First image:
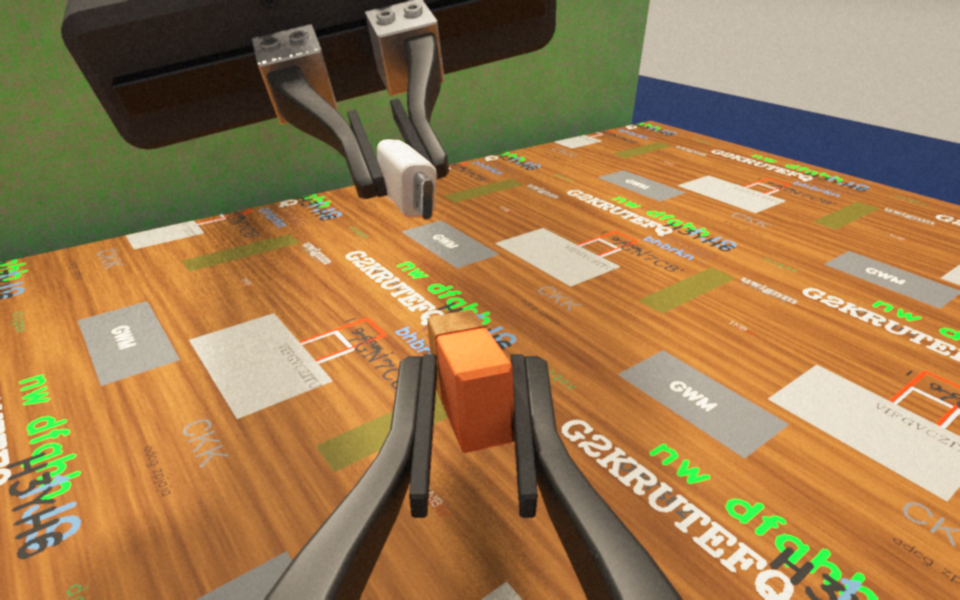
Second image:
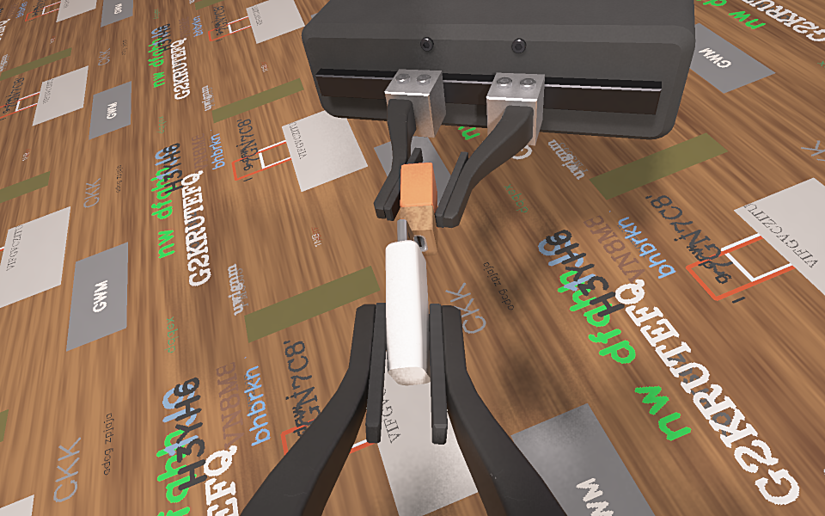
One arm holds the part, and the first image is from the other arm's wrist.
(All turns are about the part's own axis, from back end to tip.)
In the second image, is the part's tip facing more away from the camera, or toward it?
away
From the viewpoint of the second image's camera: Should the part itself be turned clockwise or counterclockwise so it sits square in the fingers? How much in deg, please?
clockwise, 16 degrees
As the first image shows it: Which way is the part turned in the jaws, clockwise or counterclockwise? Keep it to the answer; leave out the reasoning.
clockwise
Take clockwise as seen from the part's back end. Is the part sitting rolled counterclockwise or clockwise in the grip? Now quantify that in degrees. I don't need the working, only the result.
counterclockwise, 16 degrees
